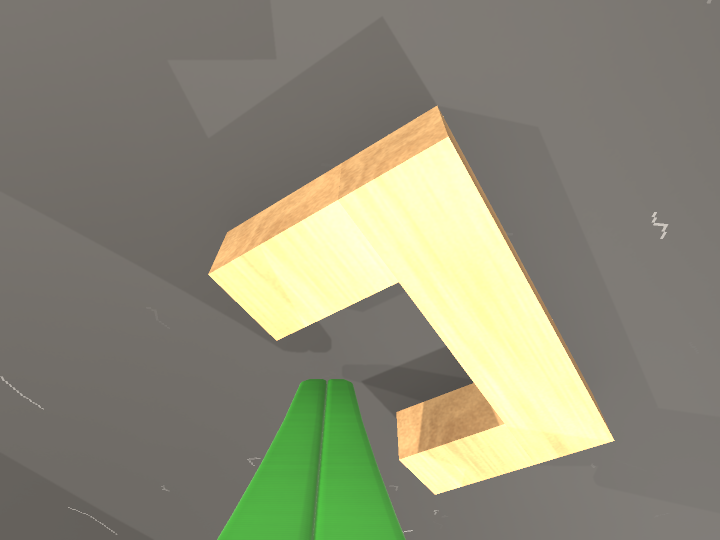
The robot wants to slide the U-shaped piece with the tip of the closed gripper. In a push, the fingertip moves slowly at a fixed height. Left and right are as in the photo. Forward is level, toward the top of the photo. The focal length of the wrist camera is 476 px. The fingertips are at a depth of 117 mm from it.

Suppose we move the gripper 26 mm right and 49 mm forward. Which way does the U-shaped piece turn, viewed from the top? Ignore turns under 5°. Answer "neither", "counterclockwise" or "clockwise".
clockwise
